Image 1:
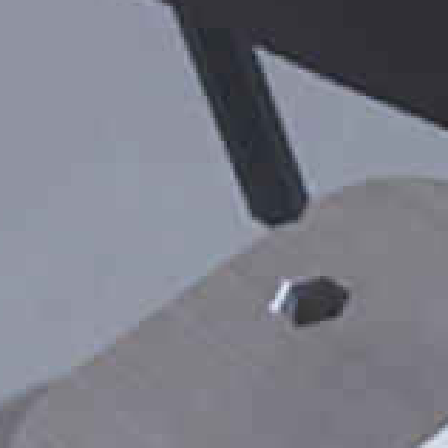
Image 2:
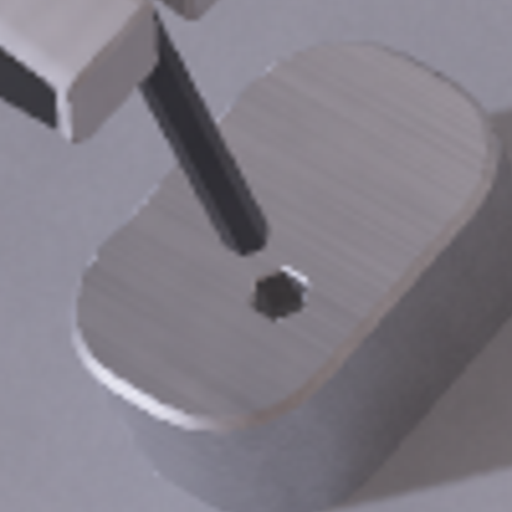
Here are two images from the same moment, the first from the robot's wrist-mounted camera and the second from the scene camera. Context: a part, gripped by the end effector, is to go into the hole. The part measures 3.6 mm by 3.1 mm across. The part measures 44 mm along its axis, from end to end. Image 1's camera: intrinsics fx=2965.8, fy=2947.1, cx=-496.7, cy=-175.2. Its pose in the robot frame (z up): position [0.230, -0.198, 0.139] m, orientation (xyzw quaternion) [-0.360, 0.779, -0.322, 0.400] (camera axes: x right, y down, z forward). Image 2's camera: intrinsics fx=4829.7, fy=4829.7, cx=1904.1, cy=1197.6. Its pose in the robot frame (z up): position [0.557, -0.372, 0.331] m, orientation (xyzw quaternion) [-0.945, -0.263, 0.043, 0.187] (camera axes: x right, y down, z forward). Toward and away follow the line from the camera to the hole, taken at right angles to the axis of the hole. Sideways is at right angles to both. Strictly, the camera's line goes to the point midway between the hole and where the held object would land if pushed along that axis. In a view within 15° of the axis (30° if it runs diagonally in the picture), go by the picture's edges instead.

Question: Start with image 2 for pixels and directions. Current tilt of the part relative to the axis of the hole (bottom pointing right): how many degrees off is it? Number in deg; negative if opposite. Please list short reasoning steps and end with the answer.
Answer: Bottom at (247, 238)
20 mm back along its center line: (163, 80)
If it were straight, that would be at (163, 80)
The difference has a component of 0.0 px left
At about 14.46 px/mm, that's 0.0 / 14.46 = 0.0 mm
Its top leans asin(0.0 / 20) = 0° that way
Answer: 0
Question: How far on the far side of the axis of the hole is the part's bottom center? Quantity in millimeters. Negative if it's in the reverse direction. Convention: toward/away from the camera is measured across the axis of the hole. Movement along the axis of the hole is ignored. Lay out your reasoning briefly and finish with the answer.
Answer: Image 2: bottom at (247, 238), hole at (278, 293)
Image 1: bottom at (281, 210), hole at (312, 298)
Let g be the gap along the axis, d the offset away from image 2's camera, and s the offset to the right in image 2
s ≈ -0.1 mm
In image 2 it looks 4.5 mm out along the axis: 0.59 g + 0.8 d = 4.5
In image 1 it looks 5.3 mm out along the axis: 0.74 g - 0.67 d + 0.02 s = 5.3
Solving: g = 7.3 mm, d = 0.2 mm
Answer: 0.2
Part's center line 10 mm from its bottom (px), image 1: (233, 82)
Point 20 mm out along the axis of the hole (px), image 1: (219, 46)
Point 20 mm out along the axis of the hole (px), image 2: (197, 141)
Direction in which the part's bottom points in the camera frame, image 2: [-0.02, 0.38, 0.93]
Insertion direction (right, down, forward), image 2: [-0.02, 0.38, 0.93]
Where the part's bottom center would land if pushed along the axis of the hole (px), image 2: (276, 292)
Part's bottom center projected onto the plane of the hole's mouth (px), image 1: (314, 300)
